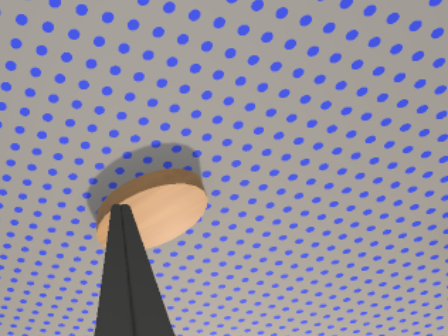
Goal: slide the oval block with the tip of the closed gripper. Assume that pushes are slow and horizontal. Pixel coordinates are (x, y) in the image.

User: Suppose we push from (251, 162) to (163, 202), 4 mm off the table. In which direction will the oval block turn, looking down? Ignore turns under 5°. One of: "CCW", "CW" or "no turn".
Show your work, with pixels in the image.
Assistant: In the image, it goes mostly left.
The center of mass is at (148, 212).
The push's line passes through the center of mass.
Pushing left, through the center of mass, slides it with almost no turn.
Answer: no turn
